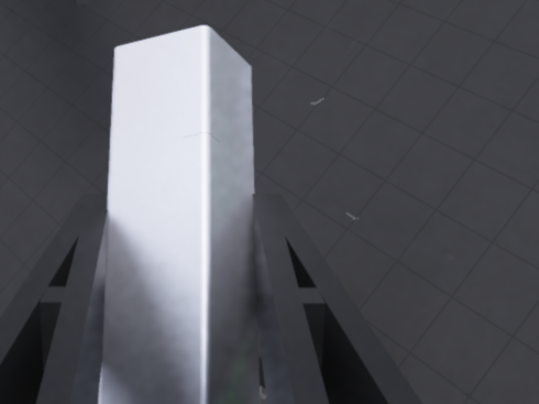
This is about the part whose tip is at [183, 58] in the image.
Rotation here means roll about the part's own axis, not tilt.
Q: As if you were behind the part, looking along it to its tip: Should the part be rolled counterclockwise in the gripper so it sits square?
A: no
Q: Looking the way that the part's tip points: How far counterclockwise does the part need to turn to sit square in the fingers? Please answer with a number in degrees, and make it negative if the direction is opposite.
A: -28
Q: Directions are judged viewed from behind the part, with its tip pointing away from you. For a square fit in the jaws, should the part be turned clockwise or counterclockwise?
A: clockwise
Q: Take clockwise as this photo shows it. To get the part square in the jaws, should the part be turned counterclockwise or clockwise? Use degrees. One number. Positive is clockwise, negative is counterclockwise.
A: 28
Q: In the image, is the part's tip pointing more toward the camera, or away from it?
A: away
